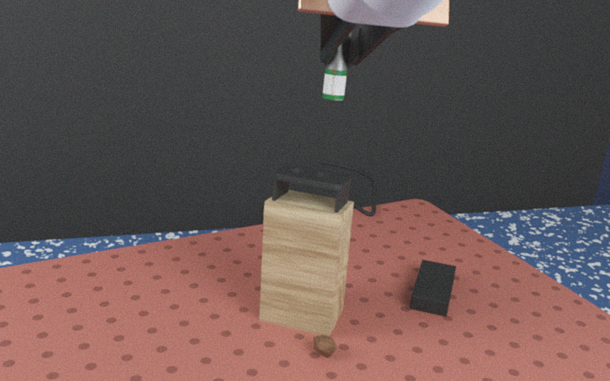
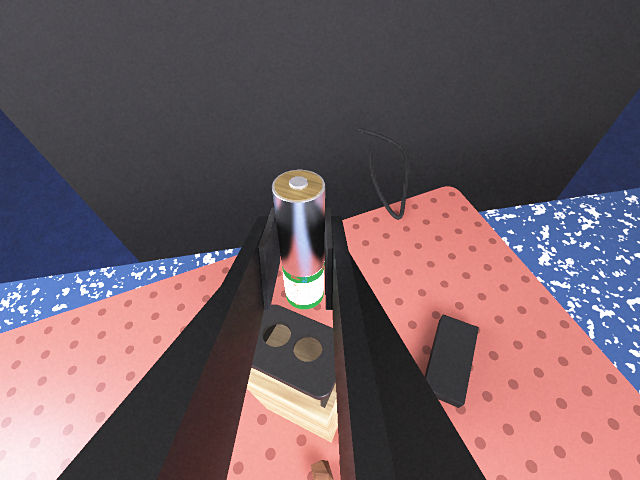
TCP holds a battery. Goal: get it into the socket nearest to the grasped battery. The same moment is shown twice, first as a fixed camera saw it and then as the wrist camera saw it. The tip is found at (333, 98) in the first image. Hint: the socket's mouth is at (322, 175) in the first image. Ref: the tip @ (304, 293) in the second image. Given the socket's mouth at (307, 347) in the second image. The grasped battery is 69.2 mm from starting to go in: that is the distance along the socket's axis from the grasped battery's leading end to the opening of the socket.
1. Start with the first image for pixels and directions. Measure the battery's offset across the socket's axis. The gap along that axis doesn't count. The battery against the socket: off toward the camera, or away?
toward the camera
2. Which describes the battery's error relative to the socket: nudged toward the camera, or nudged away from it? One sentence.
It's nudged toward the camera.
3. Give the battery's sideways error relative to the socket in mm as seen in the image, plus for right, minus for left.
+1 mm
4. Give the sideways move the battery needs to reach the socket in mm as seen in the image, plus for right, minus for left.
-1 mm
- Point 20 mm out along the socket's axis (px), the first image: (325, 153)
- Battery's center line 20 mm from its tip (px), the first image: (335, 75)
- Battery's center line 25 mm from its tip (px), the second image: (302, 260)
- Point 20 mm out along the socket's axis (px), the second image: (307, 332)
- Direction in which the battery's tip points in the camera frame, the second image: [0.00, 0.69, 0.73]
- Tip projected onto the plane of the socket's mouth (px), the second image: (308, 355)
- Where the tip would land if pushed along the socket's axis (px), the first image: (324, 176)
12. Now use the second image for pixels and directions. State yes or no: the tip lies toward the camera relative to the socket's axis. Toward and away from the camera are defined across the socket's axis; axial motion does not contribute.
Yes
